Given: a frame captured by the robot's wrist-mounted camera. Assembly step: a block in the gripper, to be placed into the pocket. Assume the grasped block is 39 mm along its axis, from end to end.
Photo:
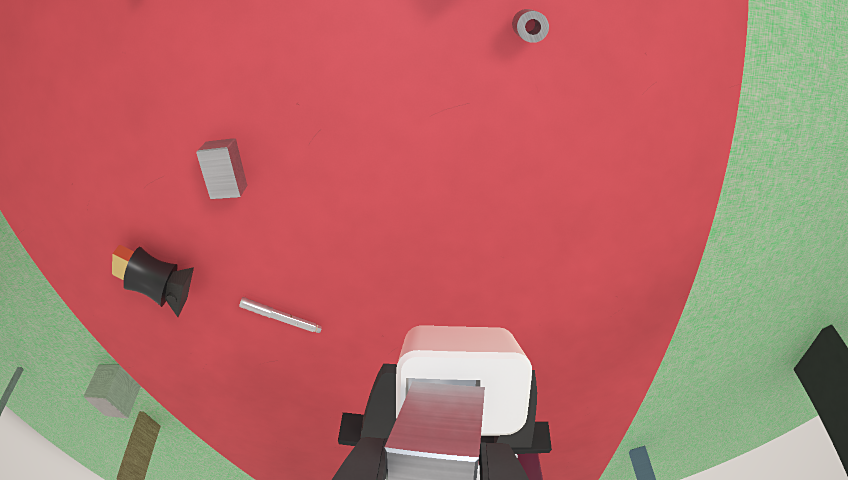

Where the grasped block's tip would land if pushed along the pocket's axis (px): (447, 399)
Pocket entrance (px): (442, 401)
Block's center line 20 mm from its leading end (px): (439, 436)
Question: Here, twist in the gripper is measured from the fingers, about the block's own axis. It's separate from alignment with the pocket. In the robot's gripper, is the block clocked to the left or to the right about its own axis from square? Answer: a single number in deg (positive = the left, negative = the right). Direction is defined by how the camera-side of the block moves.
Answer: +1
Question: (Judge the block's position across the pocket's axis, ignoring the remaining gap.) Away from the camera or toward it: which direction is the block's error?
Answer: Toward the camera.
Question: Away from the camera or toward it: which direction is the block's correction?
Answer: Away from the camera.
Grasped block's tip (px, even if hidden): (447, 402)
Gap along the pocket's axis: 2.5 mm
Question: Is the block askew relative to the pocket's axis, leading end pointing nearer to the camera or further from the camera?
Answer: Nearer
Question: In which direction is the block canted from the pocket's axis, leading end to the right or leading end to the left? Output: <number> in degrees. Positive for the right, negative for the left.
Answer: +8
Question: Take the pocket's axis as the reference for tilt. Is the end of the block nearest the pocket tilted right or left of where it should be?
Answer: right
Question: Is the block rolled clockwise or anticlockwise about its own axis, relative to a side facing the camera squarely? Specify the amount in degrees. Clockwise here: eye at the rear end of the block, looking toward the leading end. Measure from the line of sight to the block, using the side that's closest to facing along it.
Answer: Anticlockwise, 9 degrees
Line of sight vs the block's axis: 33 degrees
